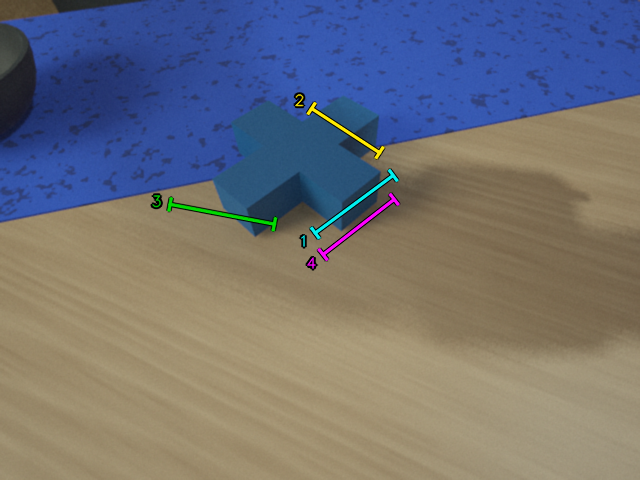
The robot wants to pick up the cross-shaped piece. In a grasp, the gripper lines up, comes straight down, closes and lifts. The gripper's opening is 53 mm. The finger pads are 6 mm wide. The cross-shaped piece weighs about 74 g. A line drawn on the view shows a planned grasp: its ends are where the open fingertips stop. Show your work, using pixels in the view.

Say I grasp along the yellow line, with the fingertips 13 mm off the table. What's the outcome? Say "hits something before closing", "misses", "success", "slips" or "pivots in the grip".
Open fingertips: [311, 108] and [379, 152]
Way in: clear.
The fingers overlap it by 8 mm from their tips.
Width at the pads: 25 mm
Once gripped, the pads press on it head-on.
Weight: about 74 g
Center of mass: [302, 161], 31 mm horizontally from the middle of where it's gripped
The pads can hold that.
Answer: success
